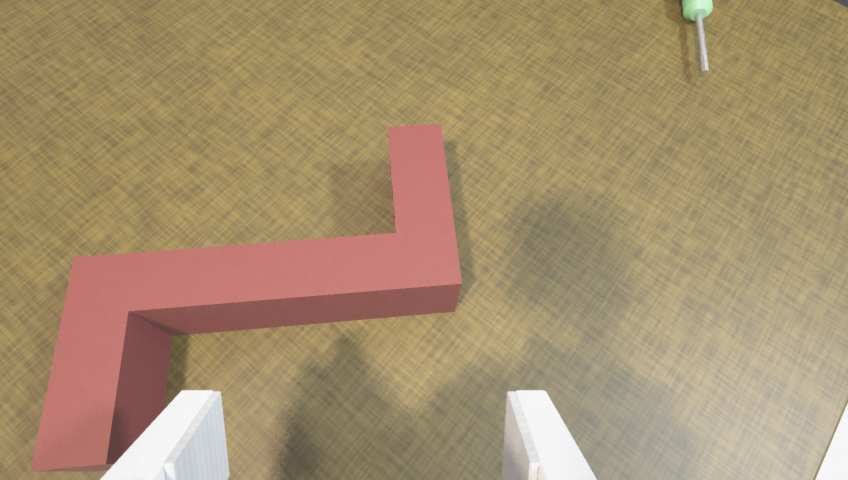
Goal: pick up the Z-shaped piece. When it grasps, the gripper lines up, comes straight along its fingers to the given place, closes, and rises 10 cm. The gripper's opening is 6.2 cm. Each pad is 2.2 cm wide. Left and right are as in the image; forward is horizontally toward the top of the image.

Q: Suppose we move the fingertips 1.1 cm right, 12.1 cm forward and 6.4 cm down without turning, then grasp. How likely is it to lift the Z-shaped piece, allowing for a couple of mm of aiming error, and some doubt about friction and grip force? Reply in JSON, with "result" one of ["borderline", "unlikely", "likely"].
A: {"result": "likely"}
